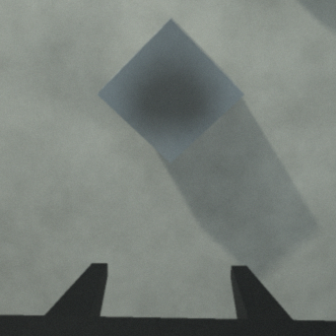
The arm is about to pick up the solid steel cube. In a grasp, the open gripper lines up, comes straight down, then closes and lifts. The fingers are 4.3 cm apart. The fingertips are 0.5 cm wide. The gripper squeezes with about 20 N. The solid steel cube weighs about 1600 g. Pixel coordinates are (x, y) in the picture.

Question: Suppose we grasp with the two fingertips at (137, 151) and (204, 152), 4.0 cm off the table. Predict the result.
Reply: It slips out as the fingers close.
